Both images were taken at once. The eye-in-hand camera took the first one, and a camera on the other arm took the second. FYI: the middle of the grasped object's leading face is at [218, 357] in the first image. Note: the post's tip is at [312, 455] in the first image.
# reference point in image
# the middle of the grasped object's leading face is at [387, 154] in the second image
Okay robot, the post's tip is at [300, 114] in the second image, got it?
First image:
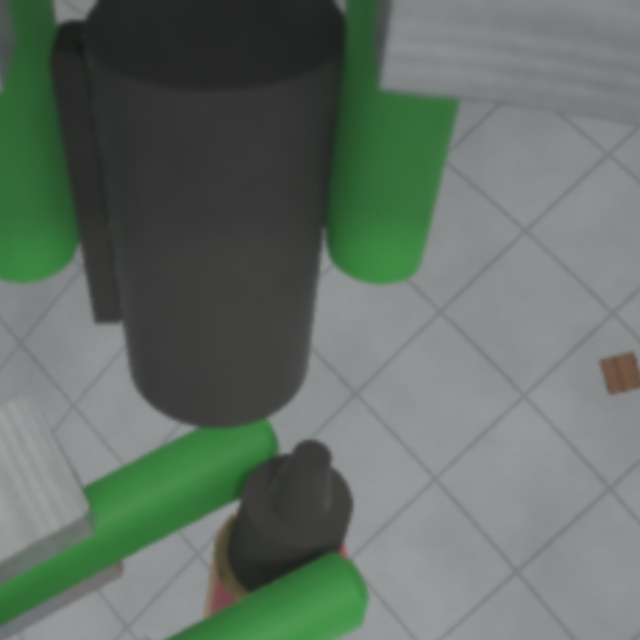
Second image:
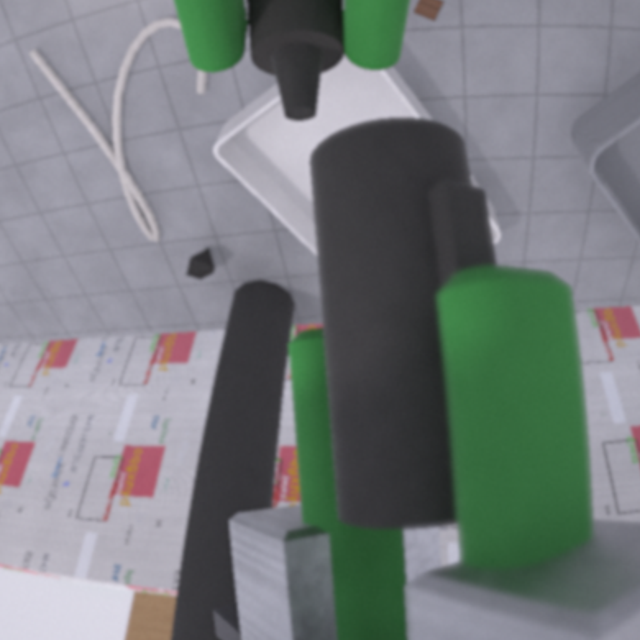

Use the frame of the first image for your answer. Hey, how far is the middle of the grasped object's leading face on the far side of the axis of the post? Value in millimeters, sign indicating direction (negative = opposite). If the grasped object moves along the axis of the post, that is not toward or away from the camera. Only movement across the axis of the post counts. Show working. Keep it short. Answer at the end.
The first image: leading end at [218, 357], post at [312, 455]
The second image: leading end at [387, 154], post at [300, 114]
Let g be the gap along the axis, d the offset away from the first image's camera, and s the offset to the right in the first image
s ≈ -11.7 mm
In the first image it looks 7.0 mm out along the axis: 0.57 g + 0.82 d + 0.08 s = 7.0
In the second image it looks 5.1 mm out along the axis: 0.9 g + 0.27 d + 0.34 s = 5.1
Solving: g = 9.1 mm, d = 3.4 mm
=> 3.4
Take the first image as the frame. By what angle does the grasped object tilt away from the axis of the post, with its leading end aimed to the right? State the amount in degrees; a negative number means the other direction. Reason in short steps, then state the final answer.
Leading end at [218, 357]
30 mm back along its center line: [215, 127]
If it were straight, that would be at [250, 124]
The difference has a component of 32.8 px to the left
At about 13.02 px/mm, that's 32.8 / 13.02 = 2.5 mm
Its back end leans asin(2.5 / 30) = 5° that way, so its leading end points to the right
=> 5
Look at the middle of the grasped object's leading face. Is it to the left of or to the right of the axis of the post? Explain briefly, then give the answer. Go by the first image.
Leading end at [218, 357], post at [312, 455]
Gap along the axis ≈ 9.0 mm
Pushed straight on, it lands at [211, 408]
Its miss has a component of 108.2 px to the left
Scale that way ≈ 9.25 px/mm
Offset = 108.2 / 9.25 = 11.7 mm
=> left
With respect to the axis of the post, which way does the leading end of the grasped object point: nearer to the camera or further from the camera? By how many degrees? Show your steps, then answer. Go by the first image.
If it were straight, the grasped object would be seen about 40° from end-on
It's seen about 38° from end-on
Its back end leans 40 - 38 = 2° nearer to the camera, so its leading end points further from the camera
=> 2 degrees further
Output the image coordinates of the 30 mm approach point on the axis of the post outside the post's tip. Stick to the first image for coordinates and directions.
[372, 261]
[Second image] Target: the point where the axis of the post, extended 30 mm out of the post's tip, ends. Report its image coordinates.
[312, 341]
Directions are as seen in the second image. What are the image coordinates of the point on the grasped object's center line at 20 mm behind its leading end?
[407, 323]
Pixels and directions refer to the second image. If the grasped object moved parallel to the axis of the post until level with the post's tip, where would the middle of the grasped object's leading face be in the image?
[380, 87]
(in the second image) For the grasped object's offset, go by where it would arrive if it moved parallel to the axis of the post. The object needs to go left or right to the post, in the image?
Left
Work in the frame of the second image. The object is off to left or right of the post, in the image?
Right
